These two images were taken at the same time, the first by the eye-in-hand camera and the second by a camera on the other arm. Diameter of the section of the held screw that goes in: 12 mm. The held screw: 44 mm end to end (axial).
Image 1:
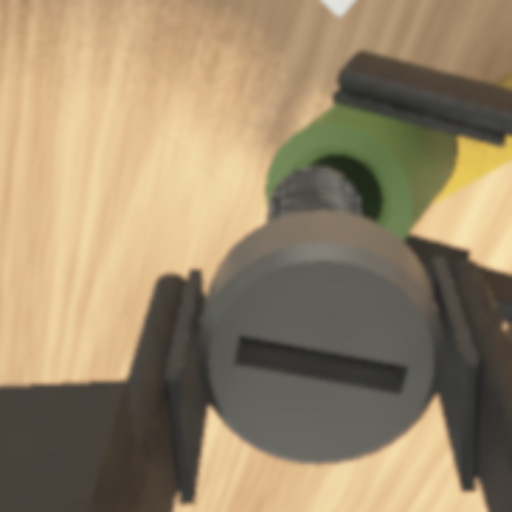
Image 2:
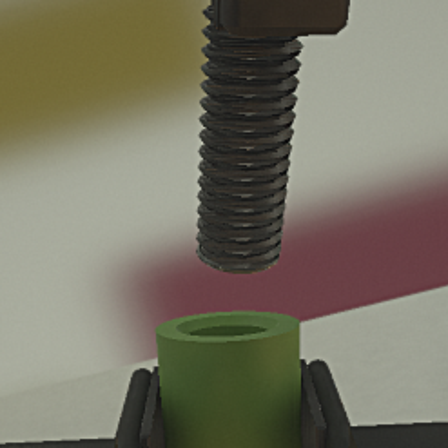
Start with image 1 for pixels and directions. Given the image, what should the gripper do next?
Tilt the held screw's rear end 21° left, pivoting on its tip. Shift the held screw 2 mm toward the bottom of the picture. Then push it straight in.
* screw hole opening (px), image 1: [336, 200]
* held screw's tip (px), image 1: [314, 210]
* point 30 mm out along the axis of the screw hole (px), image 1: [250, 285]
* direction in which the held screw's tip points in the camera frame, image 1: [-0.01, -0.46, 0.89]
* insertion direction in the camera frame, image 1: [0.34, -0.45, 0.83]
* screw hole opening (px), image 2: [227, 325]
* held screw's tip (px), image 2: [238, 255]
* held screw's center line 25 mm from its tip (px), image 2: [251, 57]
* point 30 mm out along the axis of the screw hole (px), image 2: [216, 94]
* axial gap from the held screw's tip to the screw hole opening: 10 mm
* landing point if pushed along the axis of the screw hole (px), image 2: [241, 324]
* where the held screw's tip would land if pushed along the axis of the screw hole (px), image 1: [338, 187]
